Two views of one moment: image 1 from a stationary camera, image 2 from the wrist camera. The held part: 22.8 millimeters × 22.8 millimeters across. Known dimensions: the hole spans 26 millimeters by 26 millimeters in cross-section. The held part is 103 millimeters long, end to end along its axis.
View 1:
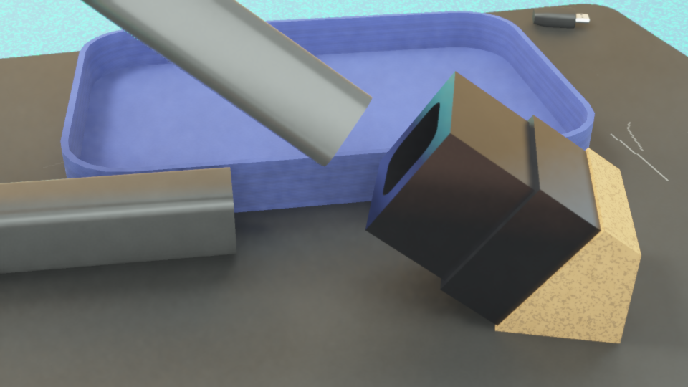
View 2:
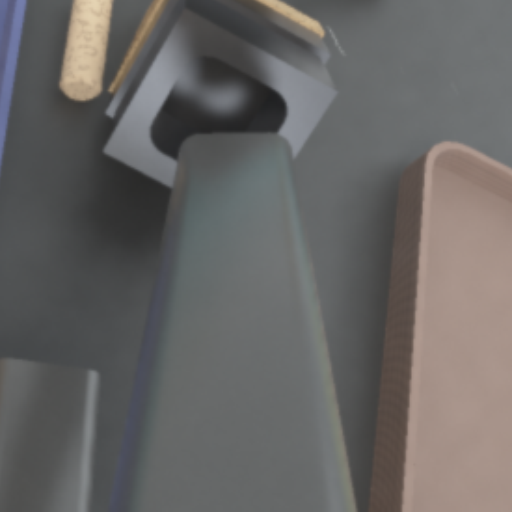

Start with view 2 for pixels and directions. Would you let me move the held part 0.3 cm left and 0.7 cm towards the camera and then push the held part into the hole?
Not yet. Tilt the held part's tail end 2° right, pivoting on its tip. Roll it 32° clockwise, as seen from its tail end. Then make that move, and slide it straight in.
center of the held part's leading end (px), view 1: [344, 131]
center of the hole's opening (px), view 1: [411, 148]
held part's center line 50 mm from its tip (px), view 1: [192, 25]
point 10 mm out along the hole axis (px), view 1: [382, 129]
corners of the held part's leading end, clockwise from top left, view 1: [361, 99], [374, 96], [326, 167], [317, 163]
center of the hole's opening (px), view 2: [218, 122]
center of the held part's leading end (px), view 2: [236, 185]
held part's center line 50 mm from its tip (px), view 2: [235, 327]
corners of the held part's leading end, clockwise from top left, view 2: [178, 134], [292, 132], [293, 236], [183, 236]
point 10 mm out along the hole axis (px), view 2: [218, 138]
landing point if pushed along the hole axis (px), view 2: [232, 149]
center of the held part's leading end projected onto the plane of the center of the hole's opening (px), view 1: [401, 168]

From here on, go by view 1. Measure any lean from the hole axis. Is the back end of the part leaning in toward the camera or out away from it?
away

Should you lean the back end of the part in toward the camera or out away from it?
toward
